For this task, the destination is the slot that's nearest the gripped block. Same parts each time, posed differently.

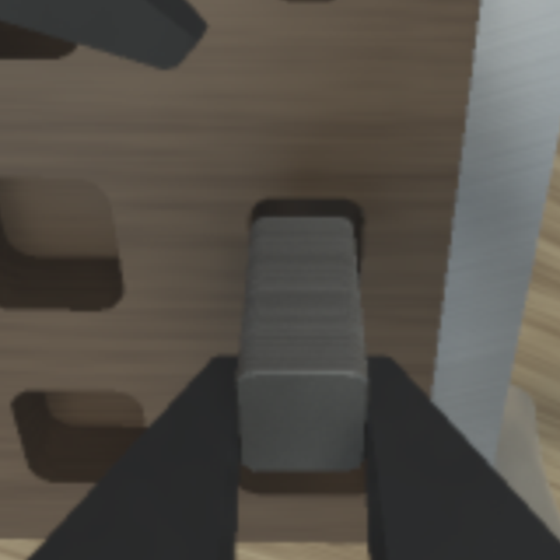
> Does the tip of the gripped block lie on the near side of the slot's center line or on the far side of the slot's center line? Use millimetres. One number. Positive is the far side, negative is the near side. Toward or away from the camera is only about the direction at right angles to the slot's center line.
-3.9

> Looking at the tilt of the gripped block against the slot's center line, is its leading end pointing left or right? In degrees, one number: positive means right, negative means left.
-1

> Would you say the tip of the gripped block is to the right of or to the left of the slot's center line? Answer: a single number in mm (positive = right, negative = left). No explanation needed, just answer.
-0.8
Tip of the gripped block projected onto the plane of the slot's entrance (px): (303, 233)
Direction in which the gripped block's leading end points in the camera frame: [0.00, -0.60, 0.80]

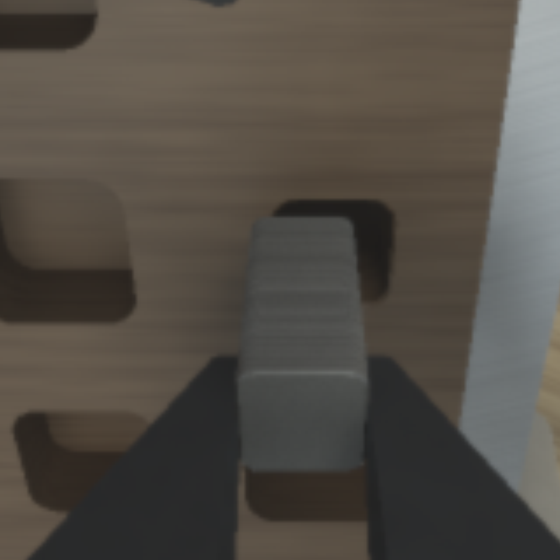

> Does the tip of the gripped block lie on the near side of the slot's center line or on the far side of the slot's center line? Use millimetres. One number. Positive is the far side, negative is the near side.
+0.8

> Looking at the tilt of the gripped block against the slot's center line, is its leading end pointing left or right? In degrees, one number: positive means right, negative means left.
0

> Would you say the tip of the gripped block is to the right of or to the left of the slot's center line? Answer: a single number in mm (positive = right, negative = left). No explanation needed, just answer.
-5.8
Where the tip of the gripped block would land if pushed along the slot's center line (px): (302, 260)
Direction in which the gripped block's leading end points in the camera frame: [0.00, -0.60, 0.80]
